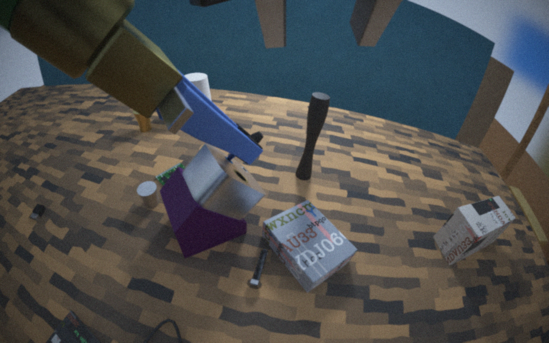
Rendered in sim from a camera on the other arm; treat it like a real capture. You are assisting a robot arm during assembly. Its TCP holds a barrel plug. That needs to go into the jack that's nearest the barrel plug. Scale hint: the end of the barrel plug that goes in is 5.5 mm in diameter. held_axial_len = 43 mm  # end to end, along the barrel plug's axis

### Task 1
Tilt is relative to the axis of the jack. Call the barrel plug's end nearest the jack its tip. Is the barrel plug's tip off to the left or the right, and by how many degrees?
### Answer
The left, 11°

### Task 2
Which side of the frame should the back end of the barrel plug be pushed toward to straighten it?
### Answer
Left

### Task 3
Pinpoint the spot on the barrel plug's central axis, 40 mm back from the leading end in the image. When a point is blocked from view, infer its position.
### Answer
(258, 136)

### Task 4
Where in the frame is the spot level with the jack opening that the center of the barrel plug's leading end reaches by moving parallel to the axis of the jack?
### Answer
(228, 159)

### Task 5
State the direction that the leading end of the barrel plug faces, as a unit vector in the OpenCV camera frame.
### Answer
[-0.80, 0.55, 0.23]

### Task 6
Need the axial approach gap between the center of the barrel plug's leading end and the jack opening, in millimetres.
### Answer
0.6 mm

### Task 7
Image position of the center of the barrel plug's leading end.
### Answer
(228, 158)

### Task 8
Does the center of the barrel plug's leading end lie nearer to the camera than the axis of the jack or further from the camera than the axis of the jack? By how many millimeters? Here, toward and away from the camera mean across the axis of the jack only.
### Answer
Hard to tell from this view: somewhere between 7.0 mm nearer and 15.0 mm further. I'd look again from closer, or from another side.

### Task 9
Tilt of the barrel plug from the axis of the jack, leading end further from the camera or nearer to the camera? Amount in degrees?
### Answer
Unclear from this view: probably between 2 degrees further and 31 degrees further. A closer look or another angle would help.

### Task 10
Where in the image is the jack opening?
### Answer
(229, 160)
